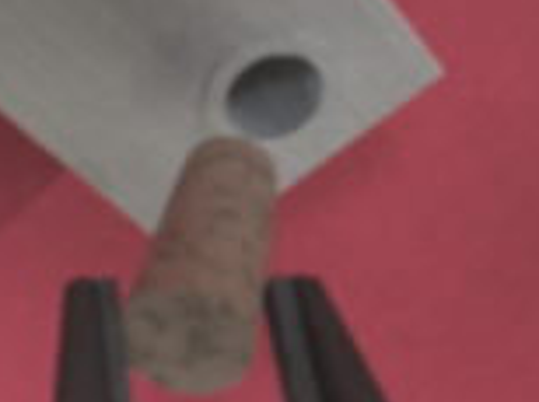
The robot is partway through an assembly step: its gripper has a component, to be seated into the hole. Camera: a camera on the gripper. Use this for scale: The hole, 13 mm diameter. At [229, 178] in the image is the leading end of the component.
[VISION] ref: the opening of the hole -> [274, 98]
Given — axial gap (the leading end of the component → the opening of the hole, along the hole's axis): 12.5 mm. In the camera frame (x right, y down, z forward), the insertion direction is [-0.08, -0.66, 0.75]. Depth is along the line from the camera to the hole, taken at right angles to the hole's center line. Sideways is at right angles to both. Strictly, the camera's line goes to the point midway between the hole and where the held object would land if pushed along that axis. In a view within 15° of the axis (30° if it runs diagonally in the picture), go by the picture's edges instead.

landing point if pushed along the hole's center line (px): [209, 123]
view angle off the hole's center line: 35.3°
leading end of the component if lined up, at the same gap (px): [299, 152]
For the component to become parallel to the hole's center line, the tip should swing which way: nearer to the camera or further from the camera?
nearer
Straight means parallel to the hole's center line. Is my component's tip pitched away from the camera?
Yes.
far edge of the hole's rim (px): [288, 135]
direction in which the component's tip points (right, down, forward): [0.27, -0.58, 0.76]
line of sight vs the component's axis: 31.5°
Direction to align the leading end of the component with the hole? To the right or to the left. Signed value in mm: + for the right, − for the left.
9
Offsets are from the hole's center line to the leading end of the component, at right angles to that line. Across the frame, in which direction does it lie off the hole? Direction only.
left
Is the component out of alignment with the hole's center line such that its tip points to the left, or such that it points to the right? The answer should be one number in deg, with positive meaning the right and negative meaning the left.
16.6
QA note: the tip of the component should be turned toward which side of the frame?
Left
